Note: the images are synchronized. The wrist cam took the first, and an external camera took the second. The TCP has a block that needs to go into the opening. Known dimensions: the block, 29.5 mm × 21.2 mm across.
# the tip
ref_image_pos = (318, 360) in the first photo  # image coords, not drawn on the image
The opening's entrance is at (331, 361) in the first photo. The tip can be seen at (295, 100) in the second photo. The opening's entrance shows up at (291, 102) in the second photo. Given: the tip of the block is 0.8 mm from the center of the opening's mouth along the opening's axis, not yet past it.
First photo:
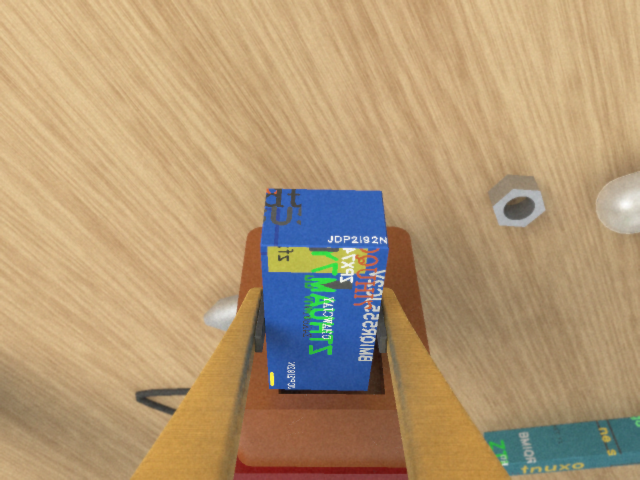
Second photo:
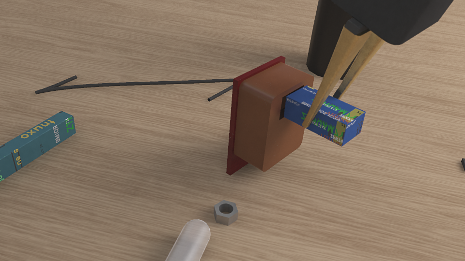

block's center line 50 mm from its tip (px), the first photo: (323, 246)
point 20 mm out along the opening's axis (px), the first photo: (332, 320)
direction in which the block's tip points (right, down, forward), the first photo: [-0.02, 0.72, 0.69]
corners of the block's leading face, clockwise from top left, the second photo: (286, 96), (306, 85), (303, 105), (283, 116)
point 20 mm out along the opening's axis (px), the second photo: (310, 111)
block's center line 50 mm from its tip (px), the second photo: (343, 123)
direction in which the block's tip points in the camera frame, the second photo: [-0.73, -0.42, 0.55]
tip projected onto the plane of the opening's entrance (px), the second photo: (294, 100)
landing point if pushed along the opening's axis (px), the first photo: (318, 362)
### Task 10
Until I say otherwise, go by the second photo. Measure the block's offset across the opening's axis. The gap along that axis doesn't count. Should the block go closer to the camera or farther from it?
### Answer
Closer
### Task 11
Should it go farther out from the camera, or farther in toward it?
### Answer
Farther in toward the camera, 3.1 mm.
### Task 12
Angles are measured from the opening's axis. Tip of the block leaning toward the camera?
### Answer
No
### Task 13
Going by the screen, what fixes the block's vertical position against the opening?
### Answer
Bring it lower
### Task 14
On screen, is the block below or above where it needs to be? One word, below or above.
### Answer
above
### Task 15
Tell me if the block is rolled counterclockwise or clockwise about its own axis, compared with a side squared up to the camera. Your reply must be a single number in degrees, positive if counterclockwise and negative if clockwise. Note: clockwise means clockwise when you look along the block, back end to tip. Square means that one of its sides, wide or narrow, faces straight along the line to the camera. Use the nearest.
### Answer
+34
